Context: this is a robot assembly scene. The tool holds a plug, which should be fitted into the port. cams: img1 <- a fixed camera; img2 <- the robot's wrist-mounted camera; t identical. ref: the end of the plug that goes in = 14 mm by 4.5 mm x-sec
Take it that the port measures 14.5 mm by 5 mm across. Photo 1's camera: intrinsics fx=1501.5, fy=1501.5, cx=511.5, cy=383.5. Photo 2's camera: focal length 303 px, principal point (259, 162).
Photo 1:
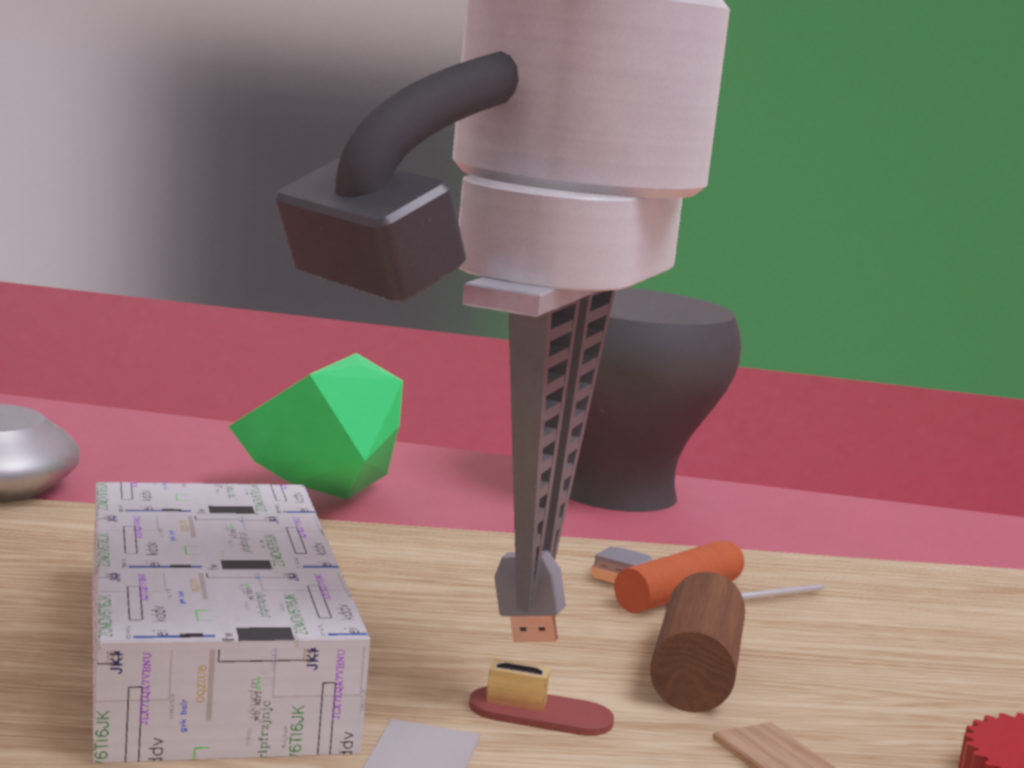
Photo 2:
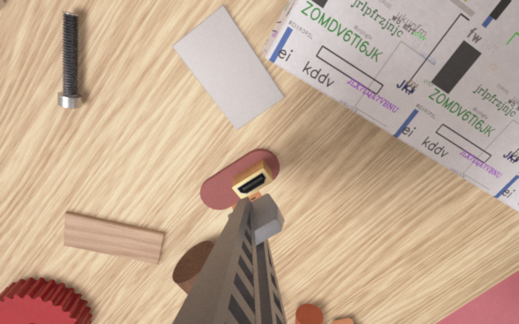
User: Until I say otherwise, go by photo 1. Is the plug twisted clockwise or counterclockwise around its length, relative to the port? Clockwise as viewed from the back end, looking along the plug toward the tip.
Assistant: clockwise
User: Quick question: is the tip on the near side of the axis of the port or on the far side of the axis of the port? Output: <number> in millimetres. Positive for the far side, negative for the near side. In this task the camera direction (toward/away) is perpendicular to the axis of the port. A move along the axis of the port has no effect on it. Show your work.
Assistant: Photo 1: tip at (536, 639), port at (519, 668)
Photo 2: tip at (247, 201), port at (252, 184)
Let g be the gap along the axis, d the offset away from photo 1's camera, and s the offset to the right in photo 1
s ≈ 4.2 mm
In photo 1 it looks 9.2 mm out along the axis: 0.92 g + 0.4 d = 9.2
In photo 2 it looks -2.4 mm across the axis (right is positive): 0.67 d - 0.74 s = -2.4
Solving: g = 9.5 mm, d = 1.1 mm
Final answer: 1.1
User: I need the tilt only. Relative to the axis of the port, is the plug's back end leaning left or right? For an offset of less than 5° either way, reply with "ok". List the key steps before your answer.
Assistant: Tip at (536, 639)
10 mm back along its center line: (532, 609)
If it were straight, that would be at (540, 609)
The difference has a component of 7.6 px left
At about 3.23 px/mm, that's 7.6 / 3.23 = 2.4 mm
Its back end leans asin(2.4 / 10) = 14° that way, so its tip points right
Final answer: left
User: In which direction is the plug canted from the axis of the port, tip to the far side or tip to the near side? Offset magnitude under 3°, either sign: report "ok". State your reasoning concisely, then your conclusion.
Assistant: If it were straight, the plug would be seen about 67° from end-on
It's seen about 72° from end-on
Its back end leans 72 - 67 = 5° to the far side, so its tip points to the near side
Final answer: near side
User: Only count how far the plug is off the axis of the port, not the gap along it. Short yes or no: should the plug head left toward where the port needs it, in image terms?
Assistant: Yes
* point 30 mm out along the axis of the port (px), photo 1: (529, 577)
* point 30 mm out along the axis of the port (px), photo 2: (252, 221)
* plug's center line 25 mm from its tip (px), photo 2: (261, 230)
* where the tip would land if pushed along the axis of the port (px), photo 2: (247, 191)
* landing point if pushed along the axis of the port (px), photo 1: (533, 668)
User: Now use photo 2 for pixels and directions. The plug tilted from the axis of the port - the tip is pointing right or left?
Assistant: left
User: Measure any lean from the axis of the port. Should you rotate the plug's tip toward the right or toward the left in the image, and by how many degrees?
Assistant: Toward the right, 13°
